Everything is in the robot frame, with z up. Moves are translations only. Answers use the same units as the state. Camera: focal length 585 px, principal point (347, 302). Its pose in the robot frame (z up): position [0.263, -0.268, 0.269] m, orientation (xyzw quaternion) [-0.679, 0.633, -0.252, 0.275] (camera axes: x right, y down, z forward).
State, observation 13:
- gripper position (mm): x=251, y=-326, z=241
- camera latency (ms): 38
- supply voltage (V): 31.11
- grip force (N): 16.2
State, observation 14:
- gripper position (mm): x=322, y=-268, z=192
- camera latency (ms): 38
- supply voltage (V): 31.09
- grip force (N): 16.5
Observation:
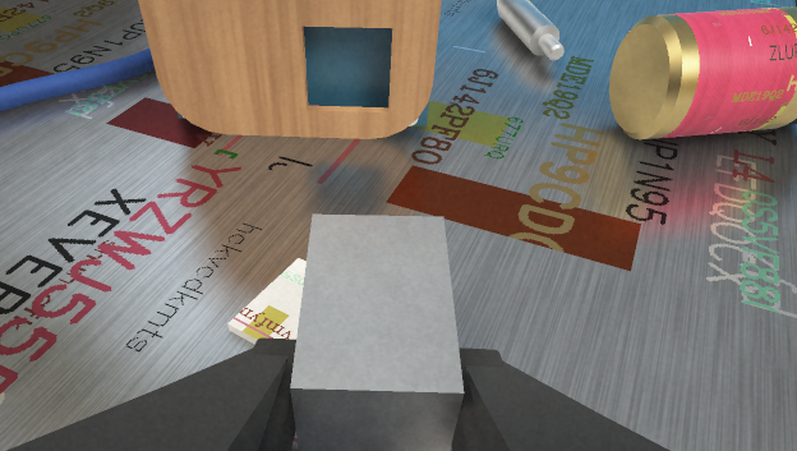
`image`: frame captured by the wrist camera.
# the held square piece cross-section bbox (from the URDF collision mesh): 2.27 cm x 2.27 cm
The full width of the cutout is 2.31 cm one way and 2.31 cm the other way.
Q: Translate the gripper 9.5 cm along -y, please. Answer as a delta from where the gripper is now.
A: x=0, y=-95, z=0
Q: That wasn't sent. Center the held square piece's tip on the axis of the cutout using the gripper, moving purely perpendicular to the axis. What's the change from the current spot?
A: x=0, y=11, z=3
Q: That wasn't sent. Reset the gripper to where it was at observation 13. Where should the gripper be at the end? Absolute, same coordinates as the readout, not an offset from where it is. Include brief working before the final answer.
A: Now at x=322, y=-268, z=192
Move by x=-71, y=-58, z=49
x: 322 - 71 = 251
y: -268 - 58 = -326
z: 192 + 49 = 241
So: x=251, y=-326, z=241
